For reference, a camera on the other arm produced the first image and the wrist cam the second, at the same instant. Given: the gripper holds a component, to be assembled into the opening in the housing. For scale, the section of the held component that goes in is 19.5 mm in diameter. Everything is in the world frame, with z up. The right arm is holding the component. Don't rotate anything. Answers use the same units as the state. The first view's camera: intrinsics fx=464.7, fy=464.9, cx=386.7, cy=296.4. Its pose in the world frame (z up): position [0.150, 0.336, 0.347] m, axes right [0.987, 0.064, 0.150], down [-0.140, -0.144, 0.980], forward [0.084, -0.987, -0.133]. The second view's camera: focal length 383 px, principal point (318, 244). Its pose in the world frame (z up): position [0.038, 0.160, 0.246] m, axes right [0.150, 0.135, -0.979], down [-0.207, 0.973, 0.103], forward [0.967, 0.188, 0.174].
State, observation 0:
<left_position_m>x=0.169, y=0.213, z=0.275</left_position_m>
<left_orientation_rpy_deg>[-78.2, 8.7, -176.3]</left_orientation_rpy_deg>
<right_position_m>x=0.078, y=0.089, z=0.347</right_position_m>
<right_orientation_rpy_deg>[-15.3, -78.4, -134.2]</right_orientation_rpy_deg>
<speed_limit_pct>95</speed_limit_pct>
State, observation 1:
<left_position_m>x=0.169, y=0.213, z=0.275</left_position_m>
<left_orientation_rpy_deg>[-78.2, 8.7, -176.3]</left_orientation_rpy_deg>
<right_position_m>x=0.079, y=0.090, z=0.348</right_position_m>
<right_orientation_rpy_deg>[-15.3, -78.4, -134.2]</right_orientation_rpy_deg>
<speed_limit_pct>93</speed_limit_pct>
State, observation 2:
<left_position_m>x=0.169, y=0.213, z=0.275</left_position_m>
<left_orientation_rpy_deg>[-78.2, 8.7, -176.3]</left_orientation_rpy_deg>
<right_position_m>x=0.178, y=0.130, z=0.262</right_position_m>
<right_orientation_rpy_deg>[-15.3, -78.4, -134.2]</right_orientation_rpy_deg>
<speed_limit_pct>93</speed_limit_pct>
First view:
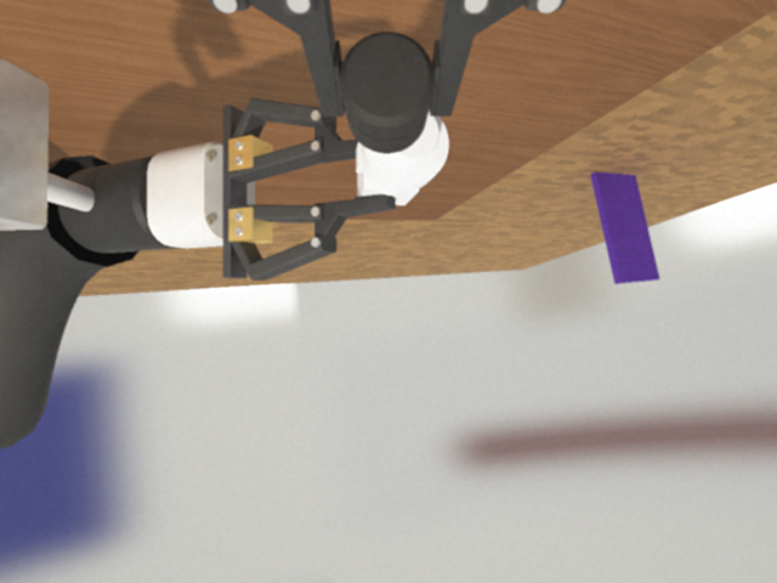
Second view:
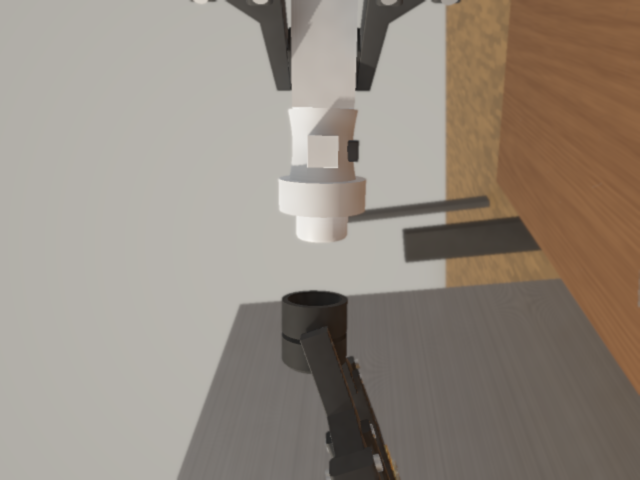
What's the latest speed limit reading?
93%
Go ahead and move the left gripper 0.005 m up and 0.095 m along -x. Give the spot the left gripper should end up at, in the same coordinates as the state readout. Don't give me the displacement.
x=0.074, y=0.213, z=0.280
